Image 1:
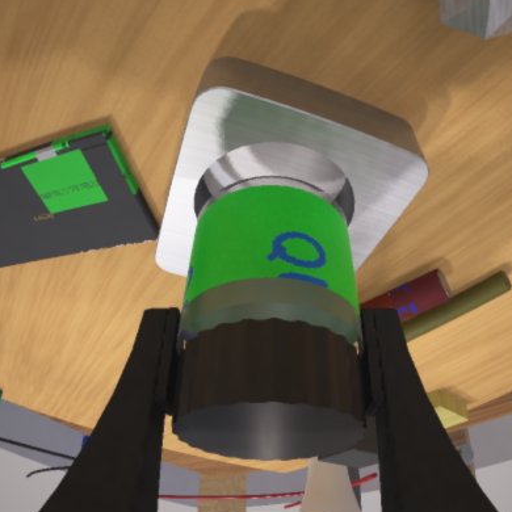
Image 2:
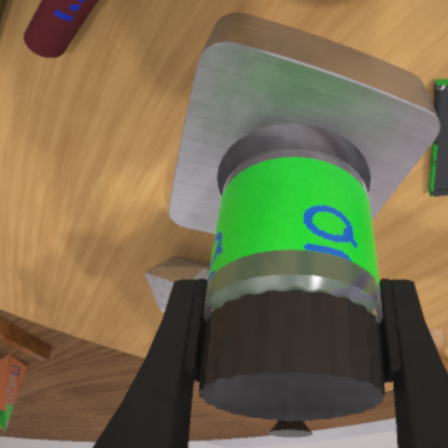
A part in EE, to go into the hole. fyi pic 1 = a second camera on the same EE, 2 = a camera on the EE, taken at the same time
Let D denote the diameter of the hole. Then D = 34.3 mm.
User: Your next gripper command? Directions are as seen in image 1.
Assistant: It's lined up and straight, so guide it straight in.
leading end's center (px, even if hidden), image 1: (271, 228)
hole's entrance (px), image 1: (274, 209)
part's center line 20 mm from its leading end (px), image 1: (270, 309)
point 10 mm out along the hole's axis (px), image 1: (273, 244)
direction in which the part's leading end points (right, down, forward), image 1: [0.00, -0.80, 0.60]
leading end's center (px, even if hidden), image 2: (295, 197)
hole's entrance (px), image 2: (293, 185)
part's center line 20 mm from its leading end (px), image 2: (293, 276)
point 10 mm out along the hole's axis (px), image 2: (293, 219)
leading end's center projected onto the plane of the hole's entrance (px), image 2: (295, 182)
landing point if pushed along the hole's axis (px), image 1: (272, 213)
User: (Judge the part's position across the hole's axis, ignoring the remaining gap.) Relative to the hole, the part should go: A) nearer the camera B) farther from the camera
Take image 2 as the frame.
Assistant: B
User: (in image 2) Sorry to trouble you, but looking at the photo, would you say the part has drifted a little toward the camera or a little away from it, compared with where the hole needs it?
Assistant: toward
